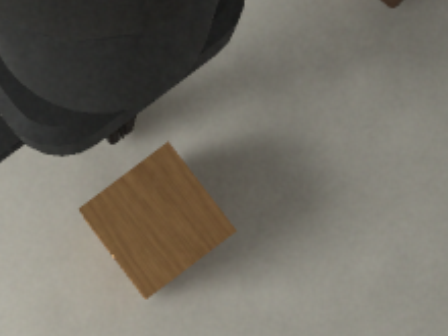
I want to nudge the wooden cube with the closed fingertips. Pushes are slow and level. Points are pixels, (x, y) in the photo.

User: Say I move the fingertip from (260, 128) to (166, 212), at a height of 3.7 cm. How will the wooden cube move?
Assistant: It slides along with almost no turn.
